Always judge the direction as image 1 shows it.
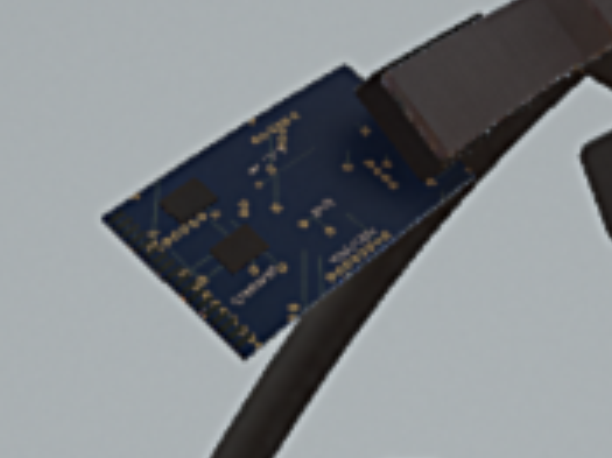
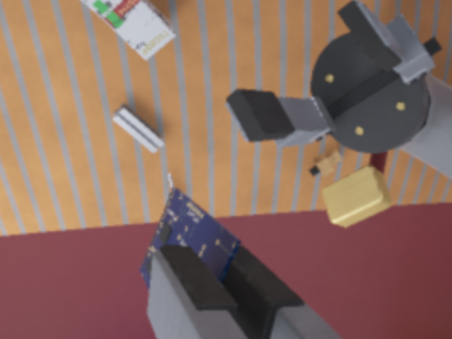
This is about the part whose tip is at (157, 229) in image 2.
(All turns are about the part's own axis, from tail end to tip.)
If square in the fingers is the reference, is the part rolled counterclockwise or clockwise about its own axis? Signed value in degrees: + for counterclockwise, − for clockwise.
+18
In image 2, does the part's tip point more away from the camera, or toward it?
away
